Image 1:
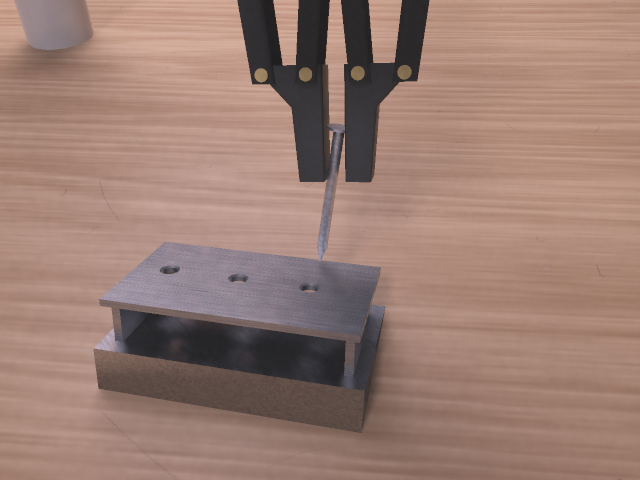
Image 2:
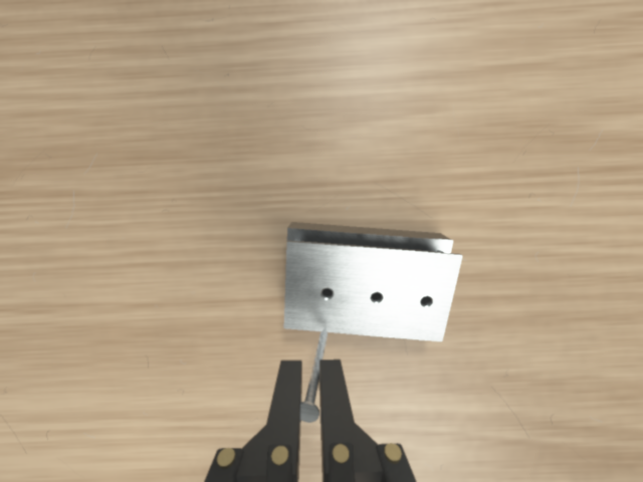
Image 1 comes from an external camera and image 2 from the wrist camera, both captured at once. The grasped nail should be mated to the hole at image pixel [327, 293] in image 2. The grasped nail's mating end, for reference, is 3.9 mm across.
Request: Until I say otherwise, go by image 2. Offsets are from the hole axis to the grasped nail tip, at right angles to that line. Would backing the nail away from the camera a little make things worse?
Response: Yes

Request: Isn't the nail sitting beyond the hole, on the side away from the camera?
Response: Yes

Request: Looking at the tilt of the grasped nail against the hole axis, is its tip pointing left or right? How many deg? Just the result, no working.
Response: Right, 5.9 deg

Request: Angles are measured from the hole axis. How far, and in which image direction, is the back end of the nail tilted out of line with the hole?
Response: 5.9° to the left

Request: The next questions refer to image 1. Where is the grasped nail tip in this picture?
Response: (320, 261)

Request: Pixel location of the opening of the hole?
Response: (309, 287)

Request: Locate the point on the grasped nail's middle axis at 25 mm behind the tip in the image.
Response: (328, 200)

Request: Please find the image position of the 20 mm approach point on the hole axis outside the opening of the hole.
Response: (310, 235)

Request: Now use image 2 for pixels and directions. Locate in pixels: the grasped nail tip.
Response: (325, 327)

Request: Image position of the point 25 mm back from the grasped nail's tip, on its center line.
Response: (318, 359)

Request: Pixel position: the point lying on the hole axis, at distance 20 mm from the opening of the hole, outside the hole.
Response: (326, 314)

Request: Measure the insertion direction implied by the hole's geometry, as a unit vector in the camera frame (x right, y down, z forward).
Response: [0.04, -0.28, 0.96]

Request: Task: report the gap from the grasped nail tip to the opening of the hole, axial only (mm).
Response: 1.2 mm

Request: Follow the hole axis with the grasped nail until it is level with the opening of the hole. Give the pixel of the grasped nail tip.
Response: (325, 326)

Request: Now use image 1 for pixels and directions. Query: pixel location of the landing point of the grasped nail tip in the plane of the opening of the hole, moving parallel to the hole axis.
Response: (319, 263)
